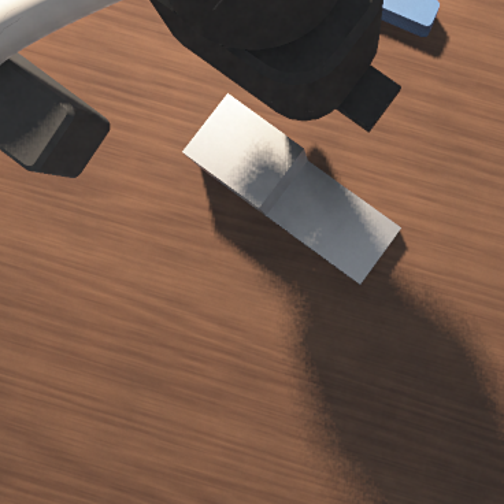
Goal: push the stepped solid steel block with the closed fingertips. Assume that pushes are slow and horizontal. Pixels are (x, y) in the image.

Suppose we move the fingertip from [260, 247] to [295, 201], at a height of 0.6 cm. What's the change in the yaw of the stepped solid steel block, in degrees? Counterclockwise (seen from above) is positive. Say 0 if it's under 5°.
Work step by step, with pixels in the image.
In the image, it goes mostly up.
The center of mass is at [272, 175]. Projected to the push's height, it's at [274, 179].
The push's line passes right of the center of mass.
Pushing up, right of the center of mass, turns it counterclockwise.
Answer: 21
